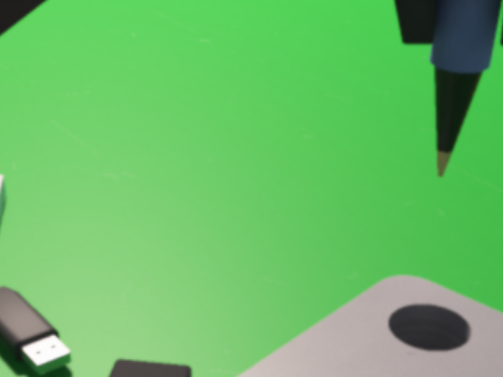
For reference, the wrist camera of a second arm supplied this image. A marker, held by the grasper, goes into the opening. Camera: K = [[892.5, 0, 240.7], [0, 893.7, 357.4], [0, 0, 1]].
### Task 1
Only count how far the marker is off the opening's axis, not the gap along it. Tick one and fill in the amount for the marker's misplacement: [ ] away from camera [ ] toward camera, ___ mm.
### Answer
Toward camera, 2 mm

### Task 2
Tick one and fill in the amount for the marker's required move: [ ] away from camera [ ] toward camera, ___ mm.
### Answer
Away from camera, 2 mm

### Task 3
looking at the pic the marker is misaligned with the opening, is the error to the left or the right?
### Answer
to the left

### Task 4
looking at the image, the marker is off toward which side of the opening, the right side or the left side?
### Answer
the left side
